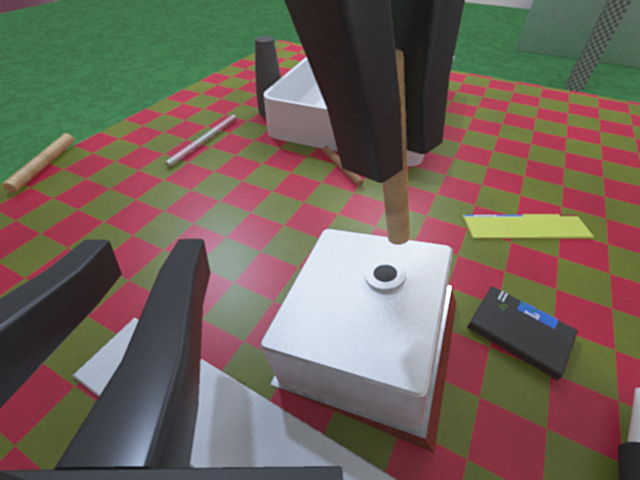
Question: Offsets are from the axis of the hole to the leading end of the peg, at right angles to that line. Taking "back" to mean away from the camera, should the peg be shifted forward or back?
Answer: forward
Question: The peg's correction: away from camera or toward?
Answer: Toward the camera.
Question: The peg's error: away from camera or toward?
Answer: Away from the camera.
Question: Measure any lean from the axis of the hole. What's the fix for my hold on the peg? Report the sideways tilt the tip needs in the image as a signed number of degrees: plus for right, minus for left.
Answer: -3°
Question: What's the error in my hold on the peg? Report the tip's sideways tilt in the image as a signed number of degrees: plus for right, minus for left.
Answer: 3°
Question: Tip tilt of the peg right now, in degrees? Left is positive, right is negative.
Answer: -3°
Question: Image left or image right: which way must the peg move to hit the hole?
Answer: Image left
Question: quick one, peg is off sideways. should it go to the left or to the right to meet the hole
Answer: to the left
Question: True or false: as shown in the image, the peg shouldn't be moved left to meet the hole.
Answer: False
